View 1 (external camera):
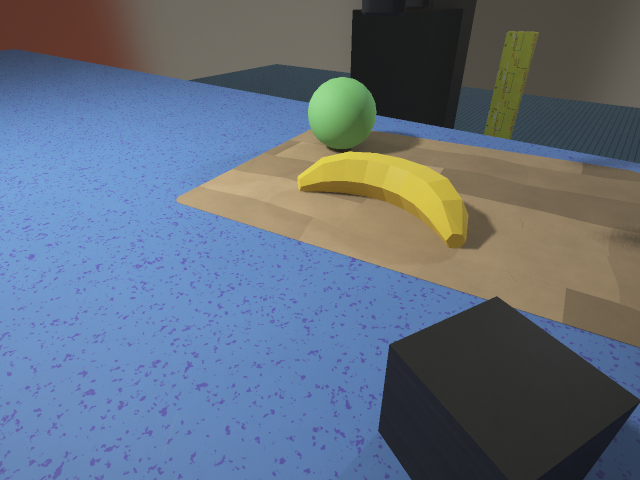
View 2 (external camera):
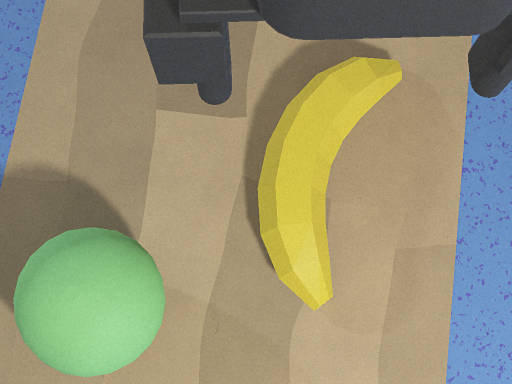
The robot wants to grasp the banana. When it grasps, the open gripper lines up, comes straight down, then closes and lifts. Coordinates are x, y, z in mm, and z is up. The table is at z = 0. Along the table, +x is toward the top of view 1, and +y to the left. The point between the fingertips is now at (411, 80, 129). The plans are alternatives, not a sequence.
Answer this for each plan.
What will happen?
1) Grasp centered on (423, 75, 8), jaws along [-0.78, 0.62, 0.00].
It's held firmly, and lifts cleanly.
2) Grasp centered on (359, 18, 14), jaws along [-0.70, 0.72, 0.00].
The fingers miss it, and close on air.
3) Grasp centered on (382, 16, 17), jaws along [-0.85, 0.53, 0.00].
It slips out as the fingers close.
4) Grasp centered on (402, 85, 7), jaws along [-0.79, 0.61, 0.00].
It's held firmly, and lifts cleanly.
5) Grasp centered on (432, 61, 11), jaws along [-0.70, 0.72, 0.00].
It's held firmly, and lifts cleanly.
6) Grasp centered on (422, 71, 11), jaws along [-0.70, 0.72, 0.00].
It's held firmly, and lifts cleanly.
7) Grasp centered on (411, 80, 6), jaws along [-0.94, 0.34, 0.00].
It's held firmly, and lifts cleanly.
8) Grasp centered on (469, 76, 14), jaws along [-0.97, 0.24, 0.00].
A finger hits the banana on the way in.
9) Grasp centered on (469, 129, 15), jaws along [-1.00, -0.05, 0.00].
A finger hits the ball on the way in.
